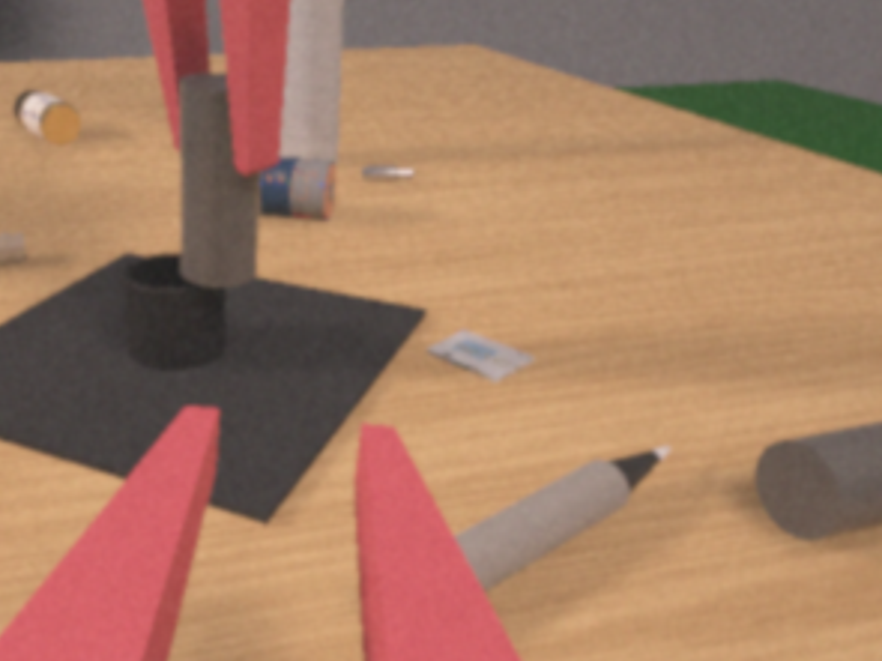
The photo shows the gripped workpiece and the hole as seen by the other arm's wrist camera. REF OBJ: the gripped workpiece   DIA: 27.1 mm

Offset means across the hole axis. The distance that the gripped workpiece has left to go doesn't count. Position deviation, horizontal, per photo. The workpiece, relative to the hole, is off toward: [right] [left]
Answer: Right

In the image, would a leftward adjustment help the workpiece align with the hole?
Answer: Yes

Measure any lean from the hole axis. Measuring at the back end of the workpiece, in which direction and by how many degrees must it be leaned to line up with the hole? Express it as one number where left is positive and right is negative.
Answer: +3°

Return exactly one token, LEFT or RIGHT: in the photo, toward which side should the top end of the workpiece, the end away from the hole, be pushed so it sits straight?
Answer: LEFT

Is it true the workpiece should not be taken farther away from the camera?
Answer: No

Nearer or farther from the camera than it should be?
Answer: nearer
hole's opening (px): [172, 270]
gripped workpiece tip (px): [218, 271]
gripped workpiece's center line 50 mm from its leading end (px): [221, 130]
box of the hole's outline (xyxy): [128, 254, 216, 287]
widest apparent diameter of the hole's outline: 87 px
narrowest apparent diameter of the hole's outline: 33 px
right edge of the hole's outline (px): [216, 268]
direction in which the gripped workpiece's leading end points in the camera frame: [-0.05, 0.87, 0.49]
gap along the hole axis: 2.9 mm
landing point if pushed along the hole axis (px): [219, 278]
